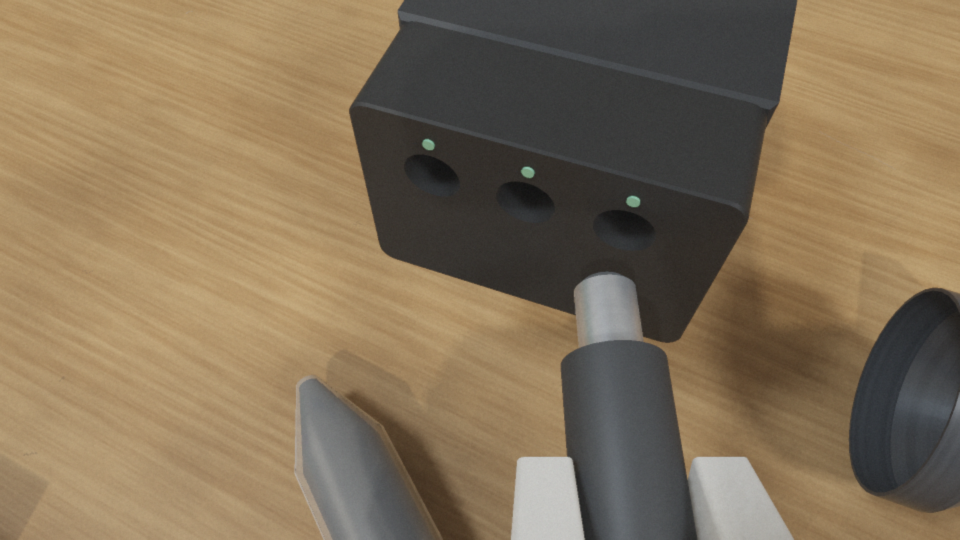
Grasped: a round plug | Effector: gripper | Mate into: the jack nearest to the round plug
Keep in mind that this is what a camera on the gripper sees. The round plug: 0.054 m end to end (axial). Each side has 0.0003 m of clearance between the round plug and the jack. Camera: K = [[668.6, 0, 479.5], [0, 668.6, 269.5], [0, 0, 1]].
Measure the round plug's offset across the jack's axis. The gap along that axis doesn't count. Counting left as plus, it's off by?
0.7 mm
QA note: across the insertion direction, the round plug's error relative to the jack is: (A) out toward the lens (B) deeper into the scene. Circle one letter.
B
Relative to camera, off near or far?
Far
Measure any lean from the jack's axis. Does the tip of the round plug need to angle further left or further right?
Further right
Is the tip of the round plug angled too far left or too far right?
Too far left
